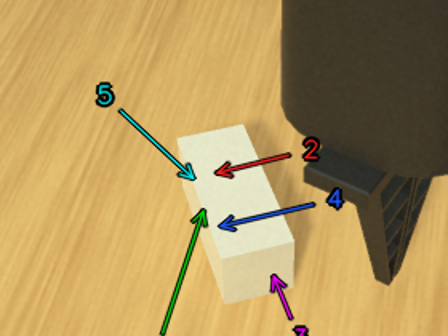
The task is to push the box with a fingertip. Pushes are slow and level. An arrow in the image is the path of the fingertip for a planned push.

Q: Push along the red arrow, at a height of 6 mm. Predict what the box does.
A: It slides, and turns counterclockwise by about 30° (seen from above).
